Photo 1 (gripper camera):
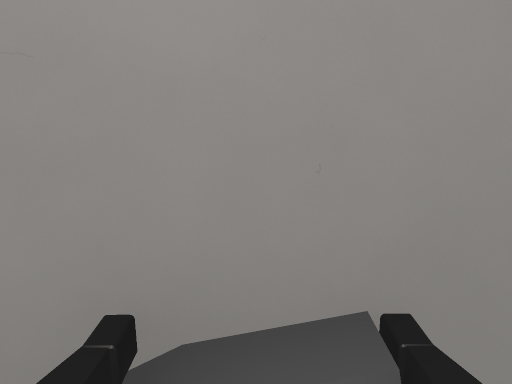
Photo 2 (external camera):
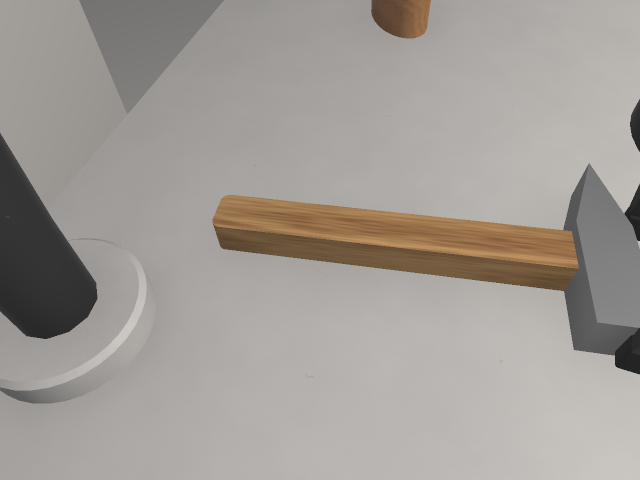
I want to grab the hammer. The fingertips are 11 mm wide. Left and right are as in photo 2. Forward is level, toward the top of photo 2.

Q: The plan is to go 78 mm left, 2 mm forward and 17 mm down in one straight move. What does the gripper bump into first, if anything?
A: The hammer
